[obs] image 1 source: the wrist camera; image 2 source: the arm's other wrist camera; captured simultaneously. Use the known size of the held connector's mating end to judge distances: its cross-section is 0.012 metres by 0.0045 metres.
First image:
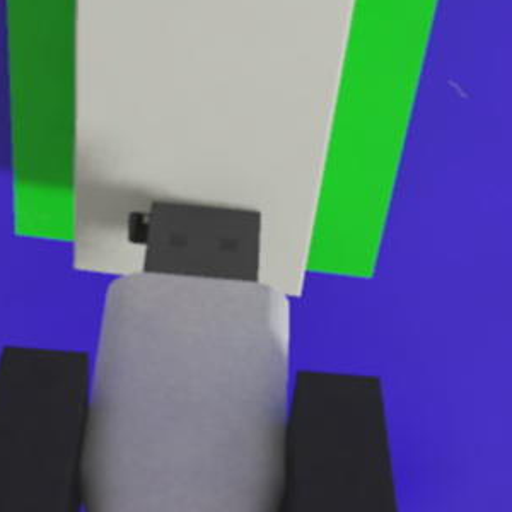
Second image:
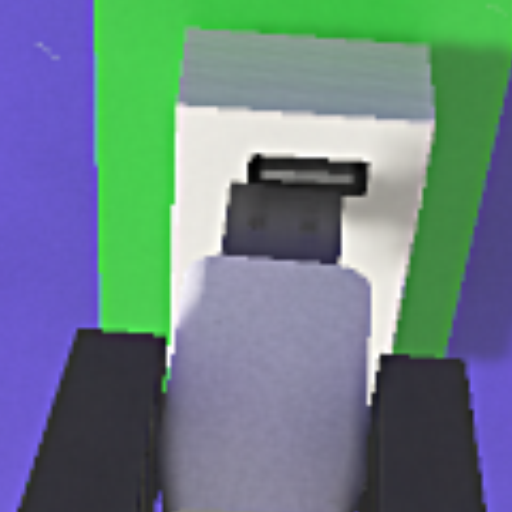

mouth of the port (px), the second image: (308, 176)
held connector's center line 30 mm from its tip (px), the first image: (185, 446)
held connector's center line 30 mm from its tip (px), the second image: (264, 434)

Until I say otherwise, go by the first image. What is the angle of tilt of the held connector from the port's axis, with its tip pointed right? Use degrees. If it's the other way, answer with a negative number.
-3

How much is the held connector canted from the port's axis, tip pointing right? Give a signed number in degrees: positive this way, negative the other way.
-3
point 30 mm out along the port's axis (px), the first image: (146, 462)

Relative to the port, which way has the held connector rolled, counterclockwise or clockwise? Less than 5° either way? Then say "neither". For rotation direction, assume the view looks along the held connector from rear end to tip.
neither

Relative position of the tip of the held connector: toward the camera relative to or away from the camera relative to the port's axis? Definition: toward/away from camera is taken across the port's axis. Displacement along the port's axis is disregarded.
toward

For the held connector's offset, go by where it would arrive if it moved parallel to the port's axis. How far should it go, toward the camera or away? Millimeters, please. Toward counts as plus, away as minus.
-3 mm

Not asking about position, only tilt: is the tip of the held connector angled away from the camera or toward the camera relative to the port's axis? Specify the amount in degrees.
away, 1°

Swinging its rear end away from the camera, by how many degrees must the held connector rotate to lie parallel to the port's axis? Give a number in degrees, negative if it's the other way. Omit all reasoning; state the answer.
1
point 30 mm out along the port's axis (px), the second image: (306, 405)
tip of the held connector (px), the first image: (205, 219)
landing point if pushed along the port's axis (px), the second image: (285, 197)
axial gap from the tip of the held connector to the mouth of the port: 0 mm
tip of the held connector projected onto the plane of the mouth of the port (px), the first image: (206, 216)
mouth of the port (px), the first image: (184, 234)
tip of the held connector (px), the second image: (285, 199)
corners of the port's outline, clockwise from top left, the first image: (128, 210), (243, 225), (239, 256), (127, 243)
